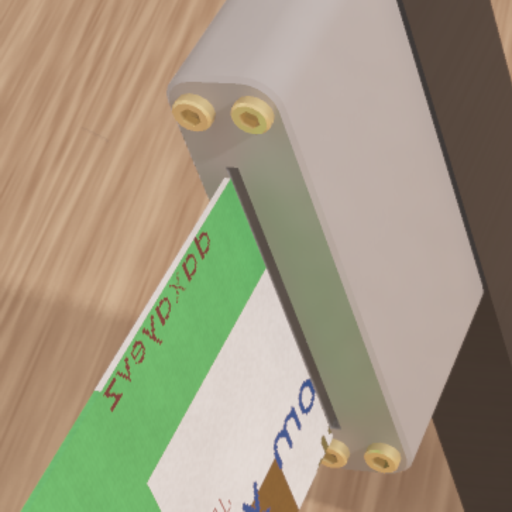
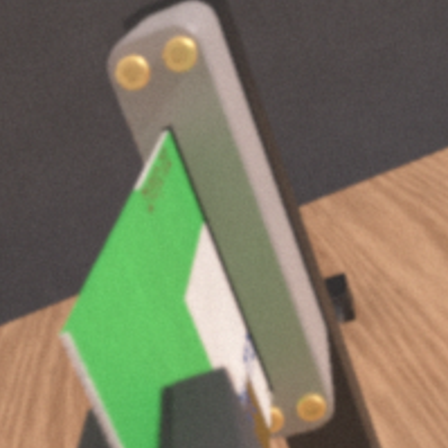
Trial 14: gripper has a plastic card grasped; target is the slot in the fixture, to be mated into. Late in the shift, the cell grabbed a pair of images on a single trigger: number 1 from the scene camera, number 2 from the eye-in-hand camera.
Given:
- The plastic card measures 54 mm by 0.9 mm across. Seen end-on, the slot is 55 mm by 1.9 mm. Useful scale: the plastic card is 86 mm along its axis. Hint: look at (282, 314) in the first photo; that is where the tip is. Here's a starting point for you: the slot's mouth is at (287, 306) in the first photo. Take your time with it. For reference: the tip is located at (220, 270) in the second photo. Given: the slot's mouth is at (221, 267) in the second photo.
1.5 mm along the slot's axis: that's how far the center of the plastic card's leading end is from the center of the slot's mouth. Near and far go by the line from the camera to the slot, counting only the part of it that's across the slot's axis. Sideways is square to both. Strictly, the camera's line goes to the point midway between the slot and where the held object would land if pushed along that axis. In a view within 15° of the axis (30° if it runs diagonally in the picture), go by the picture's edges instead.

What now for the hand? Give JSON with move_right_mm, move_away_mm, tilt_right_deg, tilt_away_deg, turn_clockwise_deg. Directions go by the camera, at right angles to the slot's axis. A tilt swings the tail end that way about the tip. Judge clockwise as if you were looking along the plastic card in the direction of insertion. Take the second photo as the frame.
{"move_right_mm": 0.0, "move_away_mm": 0.0, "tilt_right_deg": 0, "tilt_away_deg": 0, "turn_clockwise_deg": 0}
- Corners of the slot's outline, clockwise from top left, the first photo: (226, 169), (239, 170), (340, 427), (329, 426)
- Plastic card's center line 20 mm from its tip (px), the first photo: (224, 424)
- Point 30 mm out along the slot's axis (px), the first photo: (197, 476)
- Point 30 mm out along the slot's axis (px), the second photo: (210, 334)
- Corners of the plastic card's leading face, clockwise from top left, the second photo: (166, 139), (171, 137), (268, 388), (264, 389)
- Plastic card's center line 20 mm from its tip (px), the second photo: (213, 313)
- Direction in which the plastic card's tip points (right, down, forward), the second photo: [0.09, -0.42, 0.90]
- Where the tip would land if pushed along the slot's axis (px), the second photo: (220, 267)
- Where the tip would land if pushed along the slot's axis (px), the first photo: (286, 306)
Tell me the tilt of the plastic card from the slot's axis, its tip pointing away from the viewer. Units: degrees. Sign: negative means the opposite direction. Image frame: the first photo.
0
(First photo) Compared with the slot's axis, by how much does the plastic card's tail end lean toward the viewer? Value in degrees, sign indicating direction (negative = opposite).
0
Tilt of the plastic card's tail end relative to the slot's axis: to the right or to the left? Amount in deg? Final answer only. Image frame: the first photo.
0°
